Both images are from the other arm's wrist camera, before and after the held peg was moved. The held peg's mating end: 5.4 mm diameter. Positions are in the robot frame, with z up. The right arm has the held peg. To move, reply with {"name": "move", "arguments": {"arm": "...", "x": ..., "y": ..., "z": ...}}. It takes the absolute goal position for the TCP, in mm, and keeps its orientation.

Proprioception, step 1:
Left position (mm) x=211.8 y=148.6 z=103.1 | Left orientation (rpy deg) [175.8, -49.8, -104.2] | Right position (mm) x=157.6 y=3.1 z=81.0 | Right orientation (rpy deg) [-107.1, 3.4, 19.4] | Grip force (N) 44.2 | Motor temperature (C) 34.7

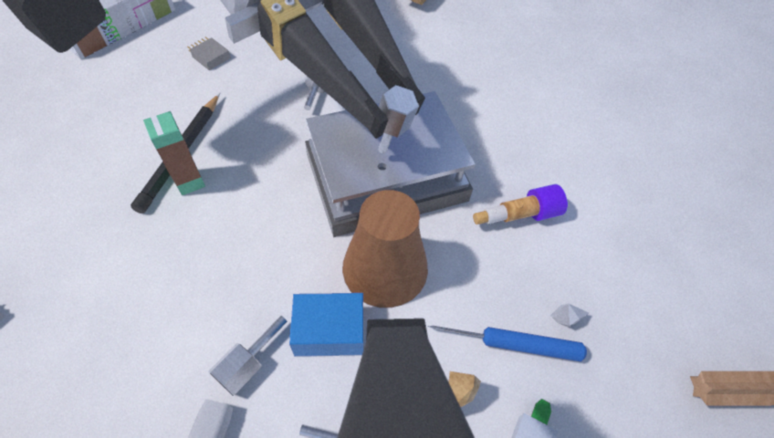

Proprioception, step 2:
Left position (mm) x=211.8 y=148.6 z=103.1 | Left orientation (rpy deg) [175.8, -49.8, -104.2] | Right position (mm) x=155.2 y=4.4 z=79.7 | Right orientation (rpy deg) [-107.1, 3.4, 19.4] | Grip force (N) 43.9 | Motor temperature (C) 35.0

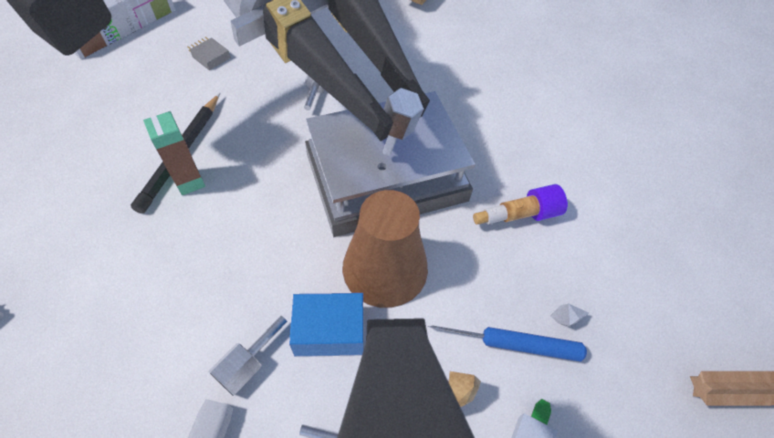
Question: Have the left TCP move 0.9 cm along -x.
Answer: {"name": "move", "arguments": {"arm": "left", "x": 202.8, "y": 148.6, "z": 103.1}}

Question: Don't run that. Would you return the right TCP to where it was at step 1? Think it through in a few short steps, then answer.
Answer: Now at x=155.2 y=4.4 z=79.7
Move by x=2.4 y=-1.3 z=1.3
x: 155.2 + 2.4 = 157.6
y: 4.4 - 1.3 = 3.1
z: 79.7 + 1.3 = 81.0
So: {"name": "move", "arguments": {"arm": "right", "x": 157.6, "y": 3.1, "z": 81.0}}
